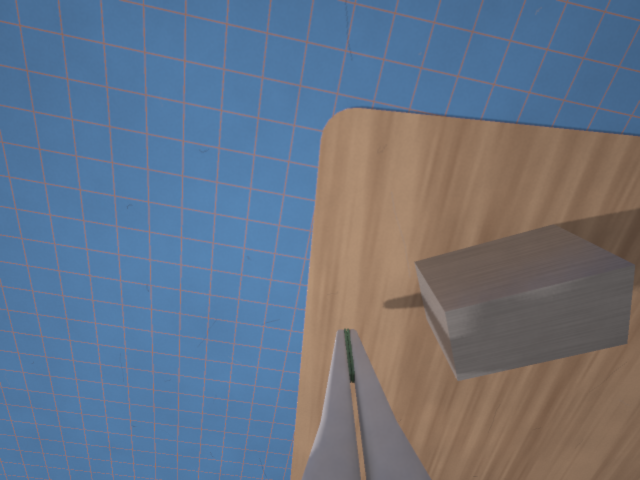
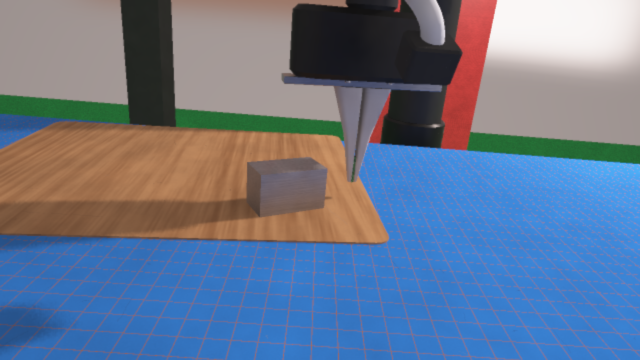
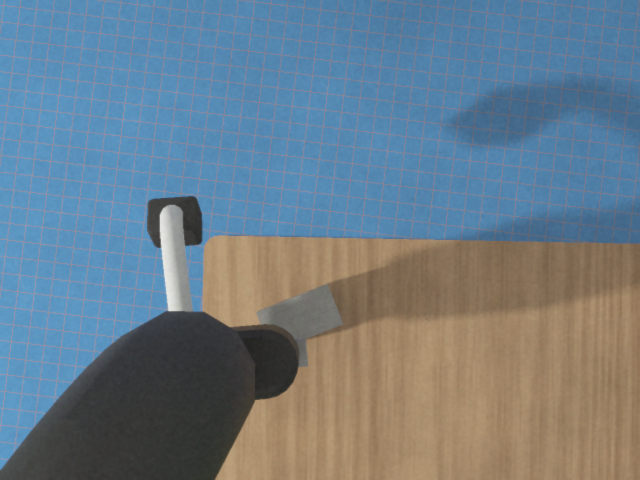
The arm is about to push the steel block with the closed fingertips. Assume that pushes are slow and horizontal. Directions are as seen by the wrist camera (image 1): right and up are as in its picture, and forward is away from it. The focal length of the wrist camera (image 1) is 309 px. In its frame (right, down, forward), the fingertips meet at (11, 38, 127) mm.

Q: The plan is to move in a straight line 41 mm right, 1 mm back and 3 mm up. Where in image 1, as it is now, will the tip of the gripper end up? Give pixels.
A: (448, 325)

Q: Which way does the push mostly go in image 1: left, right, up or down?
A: right

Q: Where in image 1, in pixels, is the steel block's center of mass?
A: (508, 298)

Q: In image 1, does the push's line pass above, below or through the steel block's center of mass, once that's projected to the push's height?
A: Below it

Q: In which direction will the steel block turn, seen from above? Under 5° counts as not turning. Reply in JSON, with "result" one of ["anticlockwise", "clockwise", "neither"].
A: {"result": "anticlockwise"}
